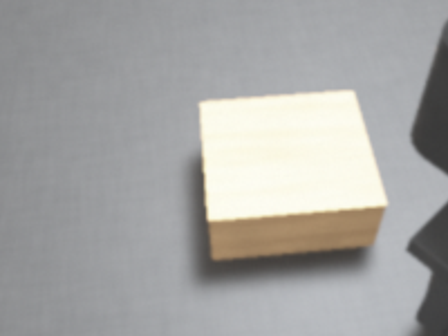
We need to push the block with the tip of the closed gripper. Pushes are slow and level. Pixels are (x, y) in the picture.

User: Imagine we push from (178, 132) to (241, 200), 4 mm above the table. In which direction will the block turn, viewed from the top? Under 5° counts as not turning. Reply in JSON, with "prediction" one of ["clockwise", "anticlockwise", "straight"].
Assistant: {"prediction": "anticlockwise"}
